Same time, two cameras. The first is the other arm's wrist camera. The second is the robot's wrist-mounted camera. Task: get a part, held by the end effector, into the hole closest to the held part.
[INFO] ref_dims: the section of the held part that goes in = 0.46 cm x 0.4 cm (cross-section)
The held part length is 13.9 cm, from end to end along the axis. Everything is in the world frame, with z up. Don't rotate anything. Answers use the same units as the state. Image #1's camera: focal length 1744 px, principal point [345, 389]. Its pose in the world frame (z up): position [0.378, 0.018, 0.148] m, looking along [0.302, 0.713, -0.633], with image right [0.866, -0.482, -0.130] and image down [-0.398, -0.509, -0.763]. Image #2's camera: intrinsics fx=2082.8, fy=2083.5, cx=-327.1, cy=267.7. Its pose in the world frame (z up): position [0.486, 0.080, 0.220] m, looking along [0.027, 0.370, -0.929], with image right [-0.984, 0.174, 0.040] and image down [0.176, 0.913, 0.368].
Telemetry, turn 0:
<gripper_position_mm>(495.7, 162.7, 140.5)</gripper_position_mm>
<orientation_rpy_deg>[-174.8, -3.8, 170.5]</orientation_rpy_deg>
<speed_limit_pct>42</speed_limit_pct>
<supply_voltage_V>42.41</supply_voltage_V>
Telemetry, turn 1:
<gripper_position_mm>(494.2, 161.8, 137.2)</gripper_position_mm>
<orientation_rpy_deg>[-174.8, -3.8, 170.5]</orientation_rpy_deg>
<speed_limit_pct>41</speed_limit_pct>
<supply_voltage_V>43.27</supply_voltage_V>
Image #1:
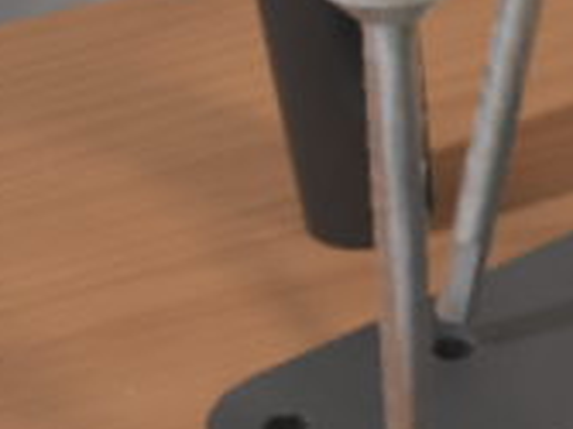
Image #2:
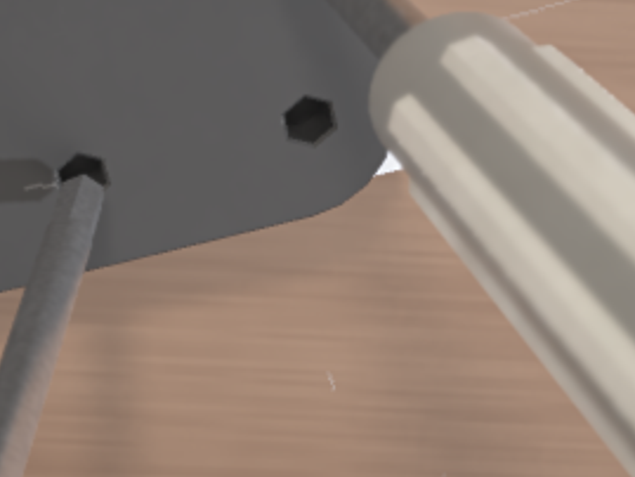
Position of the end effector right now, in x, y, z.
(494.2, 161.8, 137.2)
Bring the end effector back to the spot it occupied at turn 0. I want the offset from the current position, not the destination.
(1.5, 0.9, 3.3)
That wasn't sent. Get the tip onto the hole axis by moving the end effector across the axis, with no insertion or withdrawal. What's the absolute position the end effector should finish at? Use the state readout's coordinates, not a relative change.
(493.7, 161.5, 137.2)
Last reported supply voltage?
43.27 V
